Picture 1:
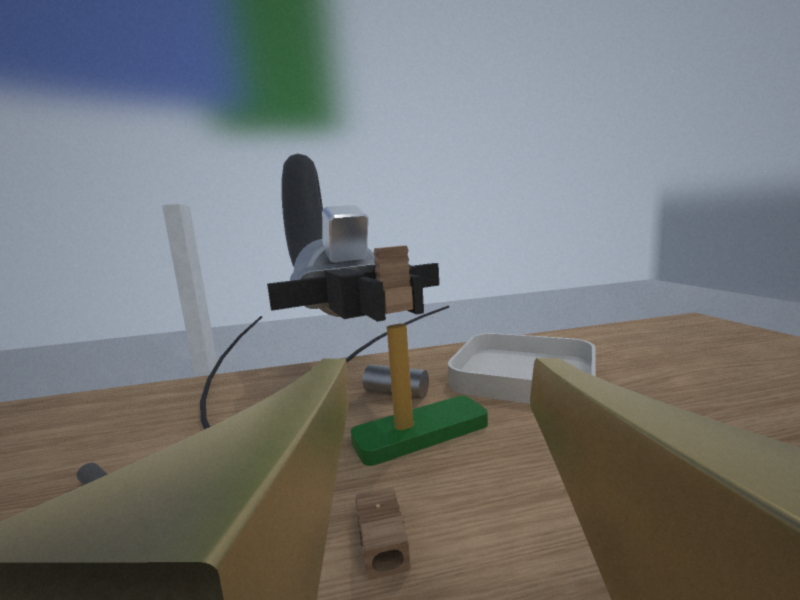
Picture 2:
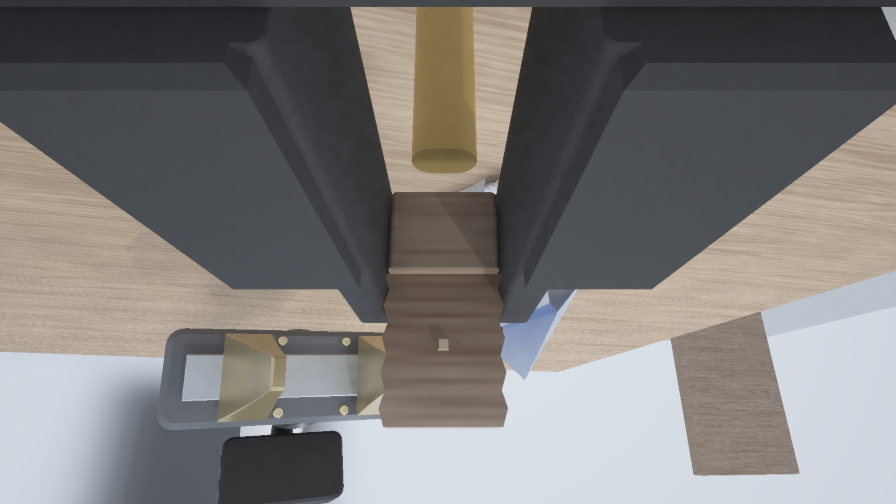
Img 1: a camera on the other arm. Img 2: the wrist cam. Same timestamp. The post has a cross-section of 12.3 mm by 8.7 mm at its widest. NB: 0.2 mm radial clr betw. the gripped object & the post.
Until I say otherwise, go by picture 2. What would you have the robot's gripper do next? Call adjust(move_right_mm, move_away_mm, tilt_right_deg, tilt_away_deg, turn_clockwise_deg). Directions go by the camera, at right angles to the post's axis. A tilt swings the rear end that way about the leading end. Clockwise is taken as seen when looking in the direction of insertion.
adjust(0.0, 0.0, 0, 0, 0)
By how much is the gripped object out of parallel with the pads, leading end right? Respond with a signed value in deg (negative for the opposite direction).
0
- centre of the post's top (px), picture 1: (396, 326)
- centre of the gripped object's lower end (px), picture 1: (395, 309)
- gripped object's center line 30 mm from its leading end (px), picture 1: (391, 259)
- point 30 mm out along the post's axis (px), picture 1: (392, 276)
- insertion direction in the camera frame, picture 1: [0.07, 0.98, 0.20]
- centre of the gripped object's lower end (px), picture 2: (444, 209)
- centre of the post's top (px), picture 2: (444, 161)
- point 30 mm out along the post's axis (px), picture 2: (443, 317)
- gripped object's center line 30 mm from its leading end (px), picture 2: (443, 379)
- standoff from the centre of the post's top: 10.1 mm
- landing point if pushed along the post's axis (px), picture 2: (444, 161)
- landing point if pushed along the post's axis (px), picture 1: (396, 326)
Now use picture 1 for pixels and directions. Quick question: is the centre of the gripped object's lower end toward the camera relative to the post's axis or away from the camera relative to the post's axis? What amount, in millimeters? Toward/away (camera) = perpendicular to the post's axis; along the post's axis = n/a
0.0 mm
